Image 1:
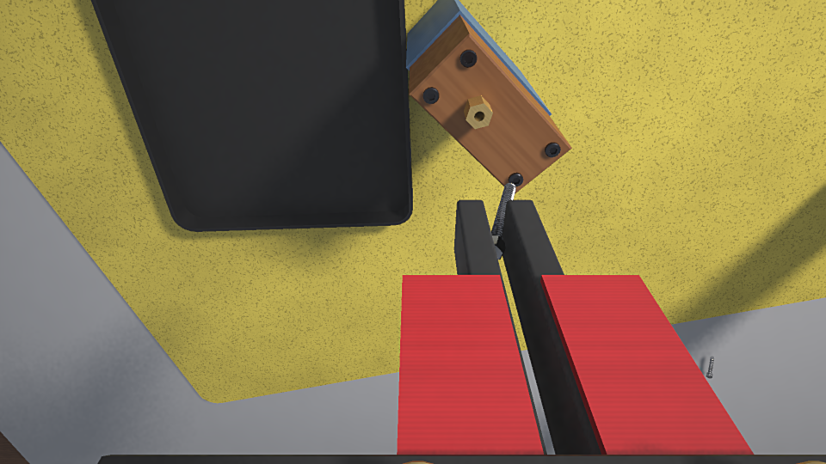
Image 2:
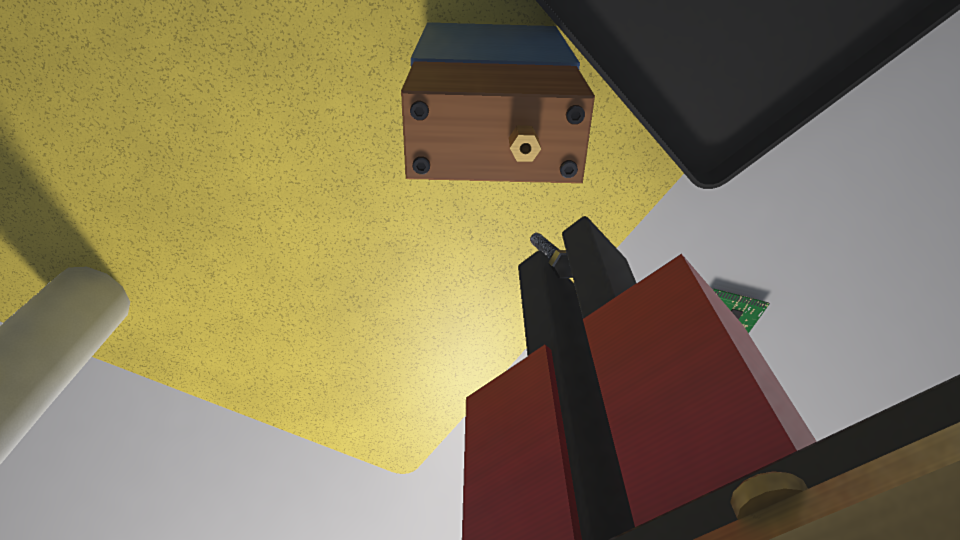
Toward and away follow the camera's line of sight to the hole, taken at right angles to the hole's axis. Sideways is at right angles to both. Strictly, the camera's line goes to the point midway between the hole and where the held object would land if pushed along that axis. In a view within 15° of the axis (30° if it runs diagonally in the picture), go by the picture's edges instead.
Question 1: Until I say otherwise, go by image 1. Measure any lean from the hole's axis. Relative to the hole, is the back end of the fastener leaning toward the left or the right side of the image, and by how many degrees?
Toward the left side, 20 degrees
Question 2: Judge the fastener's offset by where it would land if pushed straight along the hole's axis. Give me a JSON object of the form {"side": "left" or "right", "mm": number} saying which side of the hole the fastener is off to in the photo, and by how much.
{"side": "right", "mm": 1.5}
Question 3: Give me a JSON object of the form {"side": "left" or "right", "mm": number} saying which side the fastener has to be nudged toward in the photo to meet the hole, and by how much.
{"side": "left", "mm": 1.5}
